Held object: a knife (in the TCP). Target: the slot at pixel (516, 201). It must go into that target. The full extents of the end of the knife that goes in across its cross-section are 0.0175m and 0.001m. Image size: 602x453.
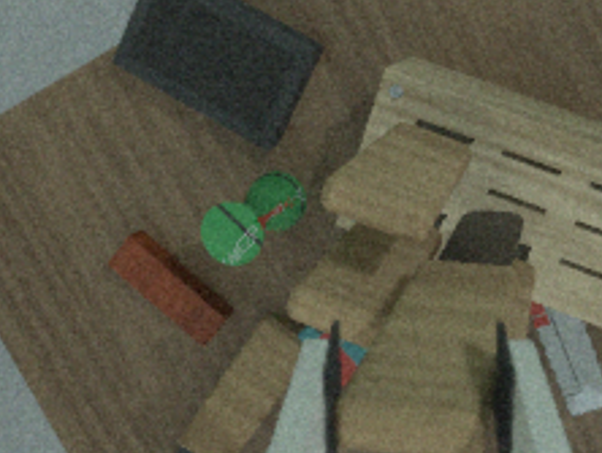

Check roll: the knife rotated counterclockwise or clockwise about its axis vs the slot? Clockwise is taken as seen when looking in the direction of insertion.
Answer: counterclockwise

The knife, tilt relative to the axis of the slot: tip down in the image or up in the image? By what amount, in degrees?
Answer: down, 0.2 degrees

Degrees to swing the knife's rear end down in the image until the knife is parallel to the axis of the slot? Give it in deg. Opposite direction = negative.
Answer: 0.2

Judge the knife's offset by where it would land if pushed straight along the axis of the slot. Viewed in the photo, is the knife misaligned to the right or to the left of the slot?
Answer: Left

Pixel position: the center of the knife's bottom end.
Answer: [495, 212]

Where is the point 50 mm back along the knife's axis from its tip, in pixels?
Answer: [473, 267]

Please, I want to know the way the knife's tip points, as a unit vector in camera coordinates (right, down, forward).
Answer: [0.21, -0.19, 0.96]

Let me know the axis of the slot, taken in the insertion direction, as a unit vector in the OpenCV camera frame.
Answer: [0.20, -0.20, 0.96]

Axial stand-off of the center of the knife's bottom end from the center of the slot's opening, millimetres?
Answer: Unclear from nearly end-on: roughly 0 to 24 mm. A side view would help.

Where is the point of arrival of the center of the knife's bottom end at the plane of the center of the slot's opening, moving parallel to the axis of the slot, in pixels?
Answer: [500, 199]
